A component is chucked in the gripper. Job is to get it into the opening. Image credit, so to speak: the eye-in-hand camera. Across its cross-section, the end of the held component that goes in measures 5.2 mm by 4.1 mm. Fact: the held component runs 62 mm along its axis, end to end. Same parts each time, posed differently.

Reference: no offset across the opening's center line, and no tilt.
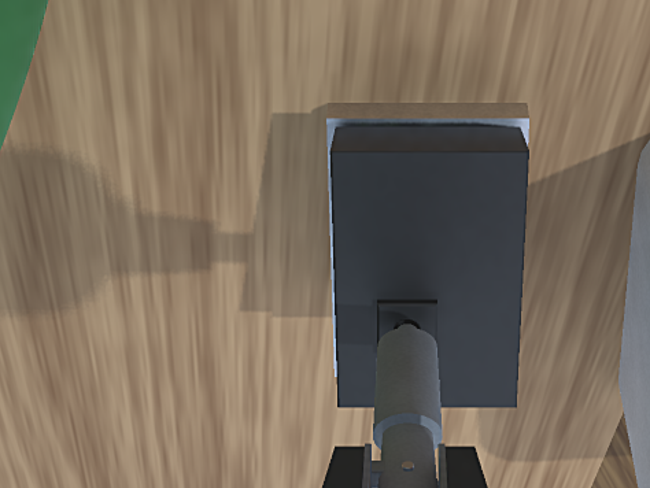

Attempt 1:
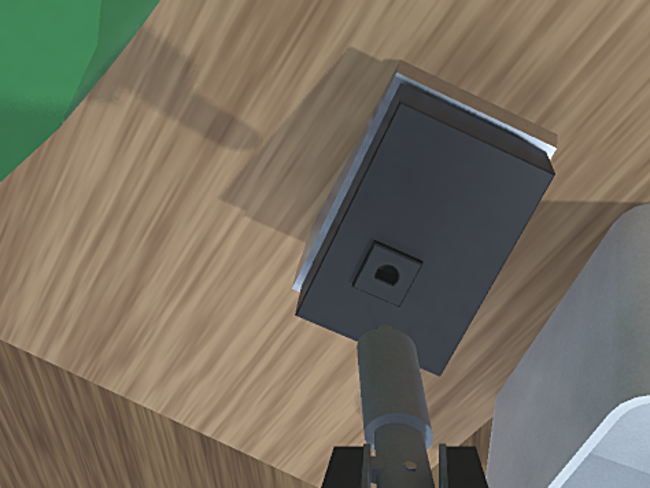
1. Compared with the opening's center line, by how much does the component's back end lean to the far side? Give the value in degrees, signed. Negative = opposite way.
-1

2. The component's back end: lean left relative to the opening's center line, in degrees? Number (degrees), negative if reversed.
-5

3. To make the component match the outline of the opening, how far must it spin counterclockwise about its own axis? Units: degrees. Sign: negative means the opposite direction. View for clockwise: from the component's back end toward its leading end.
-12
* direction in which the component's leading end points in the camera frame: [-0.08, -0.38, 0.92]
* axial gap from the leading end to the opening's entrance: 29.4 mm

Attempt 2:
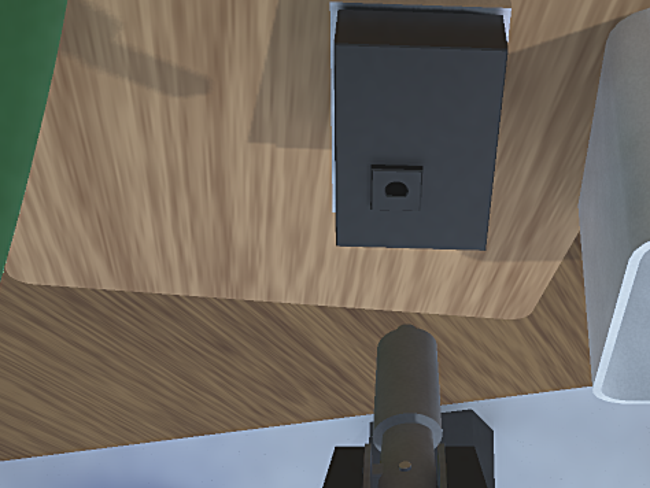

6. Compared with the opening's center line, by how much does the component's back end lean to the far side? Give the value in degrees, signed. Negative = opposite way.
-17

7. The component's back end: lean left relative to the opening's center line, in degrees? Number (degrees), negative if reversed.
0

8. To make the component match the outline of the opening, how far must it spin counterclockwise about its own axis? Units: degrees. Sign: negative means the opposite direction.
-9
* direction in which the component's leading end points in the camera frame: [0.00, -0.39, 0.92]
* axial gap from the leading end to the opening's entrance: 50.7 mm

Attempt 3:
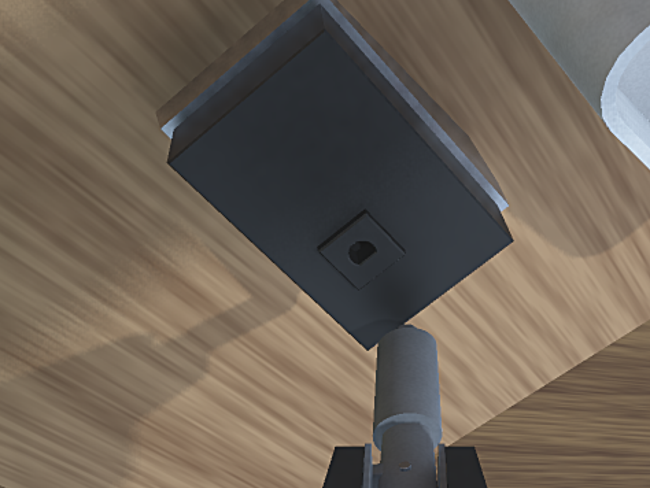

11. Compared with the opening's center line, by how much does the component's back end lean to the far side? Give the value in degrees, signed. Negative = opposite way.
-7

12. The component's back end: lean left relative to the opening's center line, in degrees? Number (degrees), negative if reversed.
6

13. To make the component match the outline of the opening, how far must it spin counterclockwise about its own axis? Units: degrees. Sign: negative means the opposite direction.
32
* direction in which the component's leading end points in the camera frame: [0.00, -0.39, 0.92]
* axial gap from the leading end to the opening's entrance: 1.0 mm

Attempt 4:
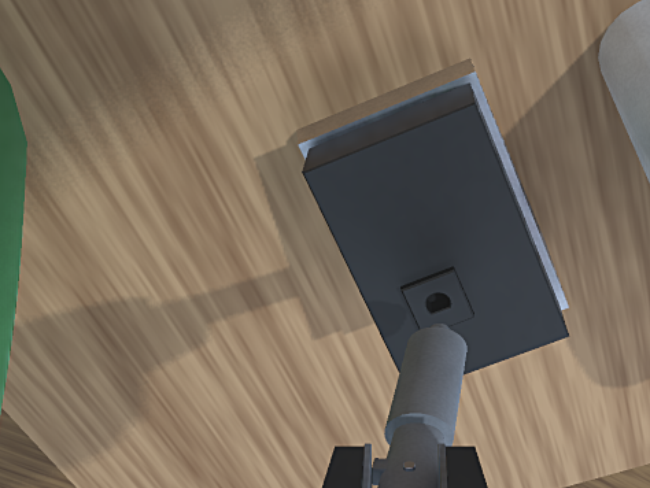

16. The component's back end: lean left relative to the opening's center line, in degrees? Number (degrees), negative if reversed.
7

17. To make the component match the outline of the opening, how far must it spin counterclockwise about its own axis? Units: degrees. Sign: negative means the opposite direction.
23
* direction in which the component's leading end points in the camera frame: [0.13, -0.39, 0.91]
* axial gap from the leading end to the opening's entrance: 13.8 mm

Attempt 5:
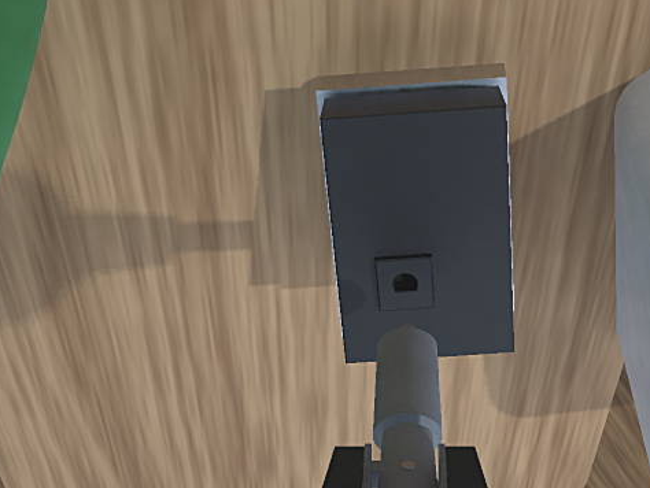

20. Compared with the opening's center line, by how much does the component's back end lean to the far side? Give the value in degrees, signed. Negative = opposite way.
0

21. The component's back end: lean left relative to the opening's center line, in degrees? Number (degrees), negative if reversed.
1

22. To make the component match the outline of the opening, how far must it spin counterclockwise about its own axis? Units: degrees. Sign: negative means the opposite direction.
4
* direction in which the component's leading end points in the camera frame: [0.00, -0.39, 0.92]
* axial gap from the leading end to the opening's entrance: 16.9 mm

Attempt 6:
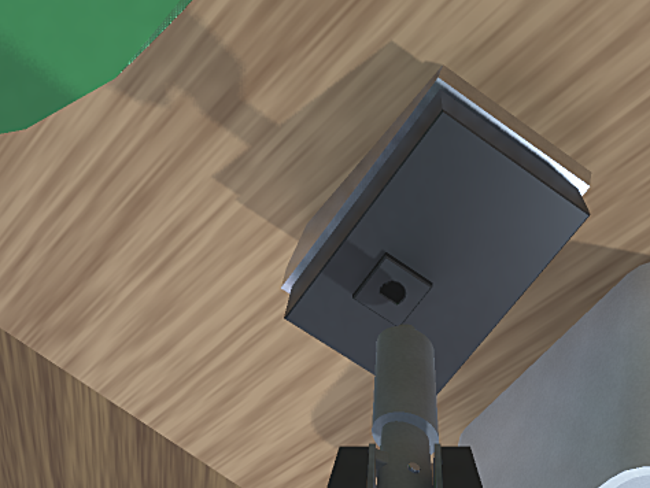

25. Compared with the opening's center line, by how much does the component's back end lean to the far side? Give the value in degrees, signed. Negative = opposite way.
0

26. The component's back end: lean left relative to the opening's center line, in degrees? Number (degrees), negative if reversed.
0

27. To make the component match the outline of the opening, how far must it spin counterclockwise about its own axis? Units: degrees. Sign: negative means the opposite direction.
-11
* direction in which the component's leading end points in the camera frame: [0.00, -0.39, 0.92]
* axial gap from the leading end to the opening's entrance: 11.1 mm
